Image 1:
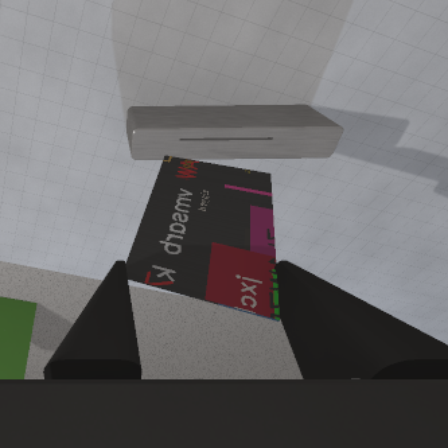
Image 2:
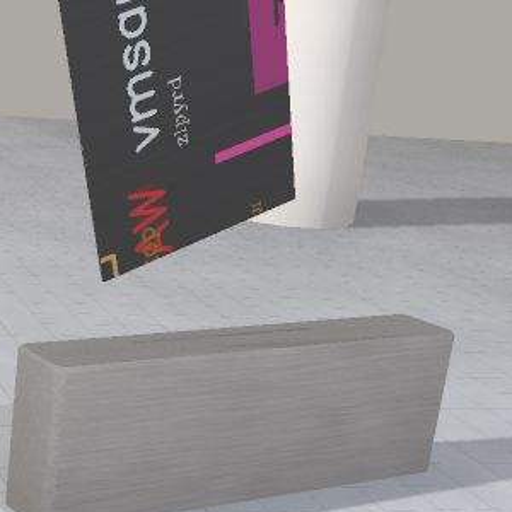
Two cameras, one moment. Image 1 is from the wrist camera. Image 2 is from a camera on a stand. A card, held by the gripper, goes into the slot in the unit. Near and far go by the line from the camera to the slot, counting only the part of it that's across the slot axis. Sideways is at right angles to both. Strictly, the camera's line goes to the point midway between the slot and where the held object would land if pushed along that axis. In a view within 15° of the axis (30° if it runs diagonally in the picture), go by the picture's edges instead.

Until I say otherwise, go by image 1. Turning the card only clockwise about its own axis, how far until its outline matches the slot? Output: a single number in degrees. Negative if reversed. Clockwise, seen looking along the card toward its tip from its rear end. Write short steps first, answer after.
Across its tip, its midline runs from [167, 156] to [267, 173]
Matched to the slot, that would run from [167, 156] to [267, 172]
So it's rolled about 1° clockwise
Answer: -1

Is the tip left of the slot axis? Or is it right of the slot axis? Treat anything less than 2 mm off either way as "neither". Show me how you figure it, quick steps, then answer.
Tip at [215, 164], slot at [226, 139]
Gap along the axis ≈ 24.8 mm
Pushed straight in, it lands at [203, 144]
Its miss has a component of 22.1 px left
Scale that way ≈ 1.84 px/mm
Offset = 22.1 / 1.84 = 12.0 mm
Answer: Left

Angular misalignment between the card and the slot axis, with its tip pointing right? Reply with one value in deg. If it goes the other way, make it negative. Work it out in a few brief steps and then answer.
Tip at [215, 164]
50 mm back along its center line: [205, 228]
If it were straight, that would be at [252, 223]
The difference has a component of 40.9 px left
At about 2.51 px/mm, that's 40.9 / 2.51 = 16.3 mm
Its rear end leans asin(16.3 / 50) = 19° that way, so its tip points right
Answer: 19
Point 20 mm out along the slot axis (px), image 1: [238, 154]
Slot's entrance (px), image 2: [223, 335]
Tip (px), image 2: [201, 239]
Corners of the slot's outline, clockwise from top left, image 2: [132, 341], [304, 327], [308, 329], [135, 343]
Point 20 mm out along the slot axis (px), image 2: [234, 254]
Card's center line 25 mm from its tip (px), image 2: [190, 137]
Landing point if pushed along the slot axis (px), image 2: [188, 342]

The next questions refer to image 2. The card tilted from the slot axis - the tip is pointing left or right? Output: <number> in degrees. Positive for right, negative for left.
11
